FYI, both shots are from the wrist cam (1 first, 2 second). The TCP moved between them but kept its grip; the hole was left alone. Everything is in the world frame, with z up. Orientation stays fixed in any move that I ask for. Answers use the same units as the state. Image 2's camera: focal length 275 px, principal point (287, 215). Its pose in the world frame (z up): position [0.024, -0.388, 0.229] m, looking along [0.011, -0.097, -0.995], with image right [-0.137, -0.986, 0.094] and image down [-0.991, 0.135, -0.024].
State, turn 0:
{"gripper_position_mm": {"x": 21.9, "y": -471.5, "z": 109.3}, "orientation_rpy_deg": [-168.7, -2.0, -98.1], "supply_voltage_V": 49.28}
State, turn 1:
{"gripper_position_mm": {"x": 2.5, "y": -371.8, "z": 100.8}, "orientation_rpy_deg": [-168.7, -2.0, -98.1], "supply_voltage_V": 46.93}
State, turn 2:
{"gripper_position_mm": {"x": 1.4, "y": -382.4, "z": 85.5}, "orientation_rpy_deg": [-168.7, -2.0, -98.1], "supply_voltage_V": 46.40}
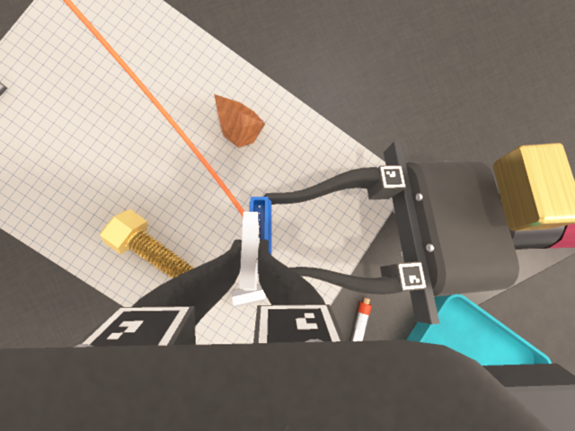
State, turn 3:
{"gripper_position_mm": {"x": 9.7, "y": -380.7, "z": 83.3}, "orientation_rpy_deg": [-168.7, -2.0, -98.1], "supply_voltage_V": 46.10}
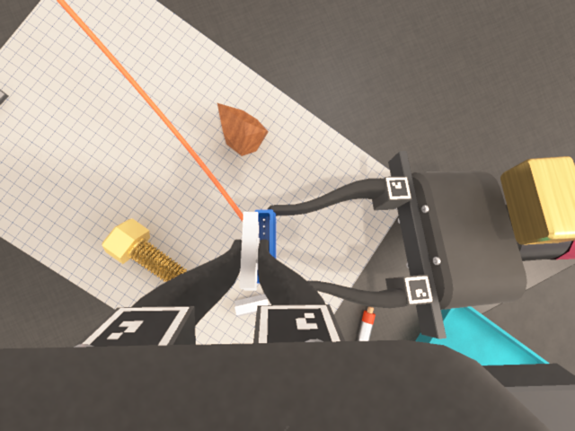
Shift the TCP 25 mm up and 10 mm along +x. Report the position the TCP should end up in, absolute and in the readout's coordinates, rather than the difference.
{"x": 19.7, "y": -380.7, "z": 108.3}
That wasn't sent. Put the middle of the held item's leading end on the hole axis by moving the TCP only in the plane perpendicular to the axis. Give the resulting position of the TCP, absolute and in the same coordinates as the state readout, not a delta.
{"x": 16.6, "y": -388.2, "z": 81.8}
